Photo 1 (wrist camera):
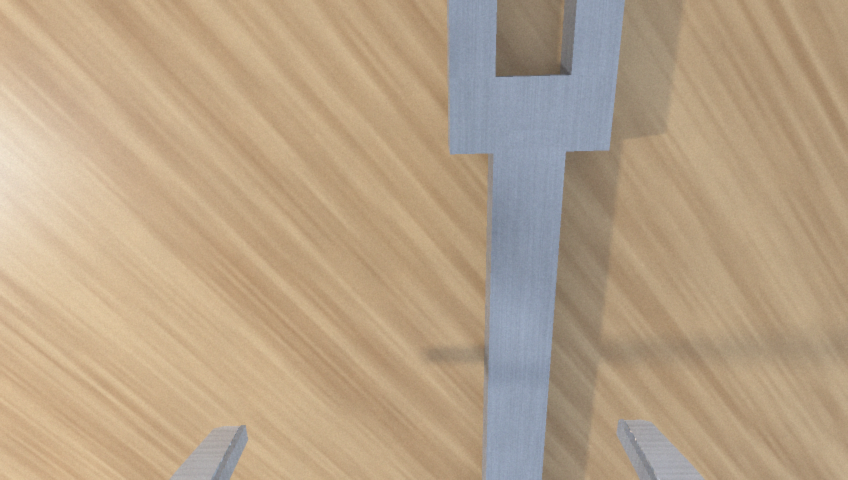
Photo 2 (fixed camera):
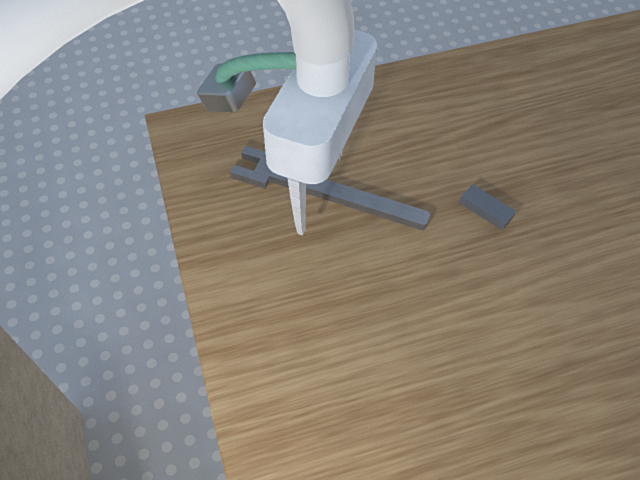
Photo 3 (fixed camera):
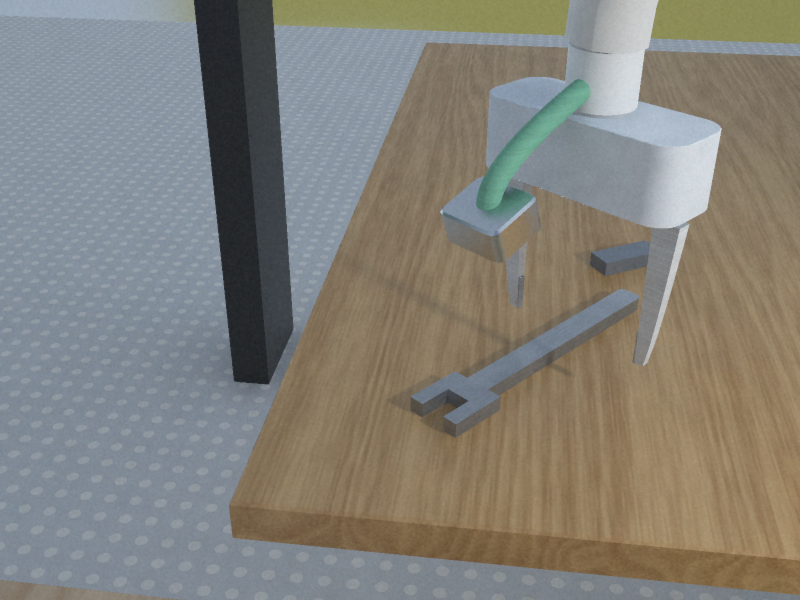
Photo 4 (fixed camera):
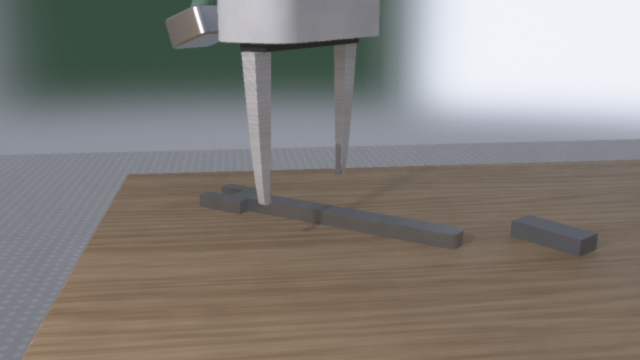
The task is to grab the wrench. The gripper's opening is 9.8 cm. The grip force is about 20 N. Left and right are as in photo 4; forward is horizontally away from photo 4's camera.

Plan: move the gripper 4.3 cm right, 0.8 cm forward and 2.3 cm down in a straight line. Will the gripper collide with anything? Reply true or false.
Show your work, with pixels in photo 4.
Path of the gripper's tip: [305, 187] to [360, 213]
Height above the table: 3.4 cm to 1.1 cm
Nothing is in the way.
Answer: false
